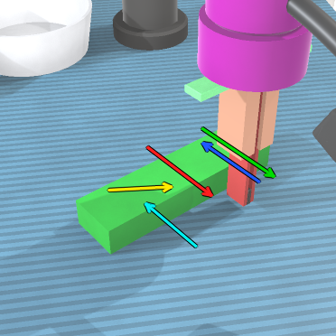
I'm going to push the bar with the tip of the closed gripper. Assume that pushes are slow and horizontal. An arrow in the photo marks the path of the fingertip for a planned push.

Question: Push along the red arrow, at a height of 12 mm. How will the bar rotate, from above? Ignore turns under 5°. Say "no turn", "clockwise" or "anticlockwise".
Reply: clockwise
